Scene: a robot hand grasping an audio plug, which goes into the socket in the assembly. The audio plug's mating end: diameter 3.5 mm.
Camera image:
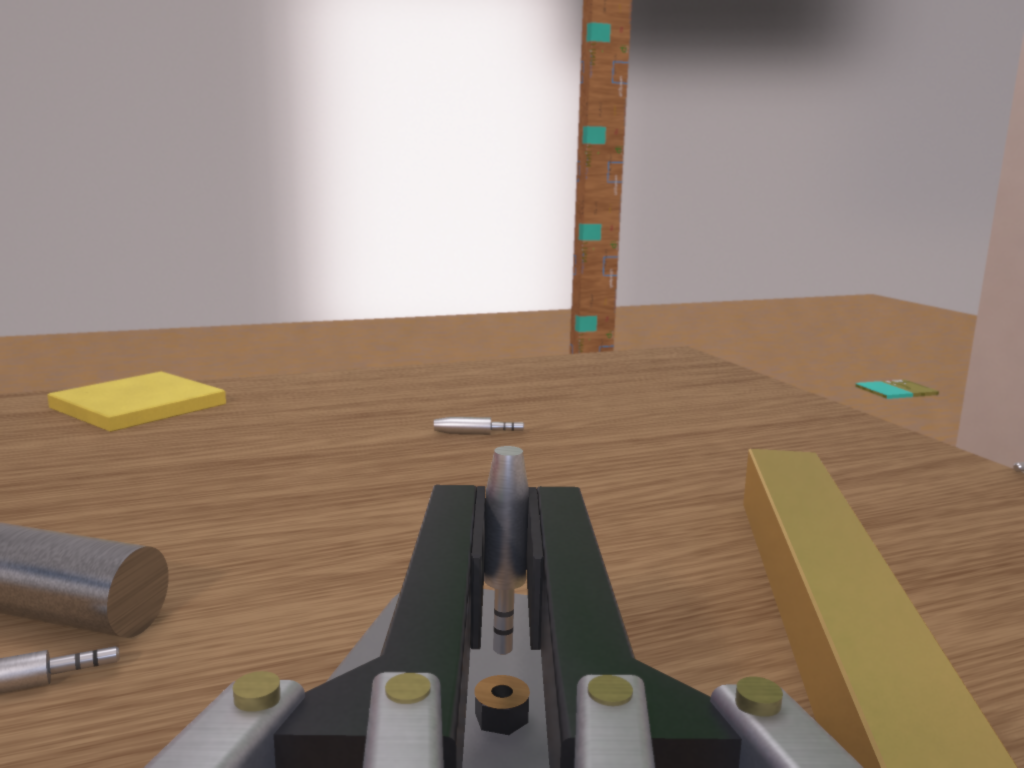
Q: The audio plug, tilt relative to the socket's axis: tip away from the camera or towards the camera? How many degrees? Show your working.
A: If it were straight, the audio plug would be seen about 58° from end-on
It's seen about 57° from end-on
Its top leans 58 - 57 = 1° towards the camera, so its tip points away from the camera
Final answer: Away, 1°
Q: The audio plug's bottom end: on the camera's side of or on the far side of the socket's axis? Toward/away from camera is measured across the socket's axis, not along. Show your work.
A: Tip at [502, 651], socket at [502, 691]
Gap along the axis ≈ 6.6 mm
Pushed straight in, it lands at [502, 683]
Its miss has a component of 7.7 px away from the camera
Scale that way ≈ 3.37 px/mm
Offset = 7.7 / 3.37 = 2.3 mm
Final answer: Far side
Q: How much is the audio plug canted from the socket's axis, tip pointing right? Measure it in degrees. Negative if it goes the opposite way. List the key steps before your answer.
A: Tip at [502, 651]
30 mm back along its center line: [507, 493]
If it were straight, that would be at [505, 492]
The difference has a component of 1.6 px right
At about 5.97 px/mm, that's 1.6 / 5.97 = 0.3 mm
Its top leans asin(0.3 / 30) = 1° that way, so its tip points left
Final answer: -1
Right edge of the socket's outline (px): [513, 691]
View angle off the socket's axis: 55°
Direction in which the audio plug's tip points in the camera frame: [-0.03, 0.96, 0.27]
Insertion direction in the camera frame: [-0.02, 0.96, 0.26]
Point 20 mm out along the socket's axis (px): [504, 588]
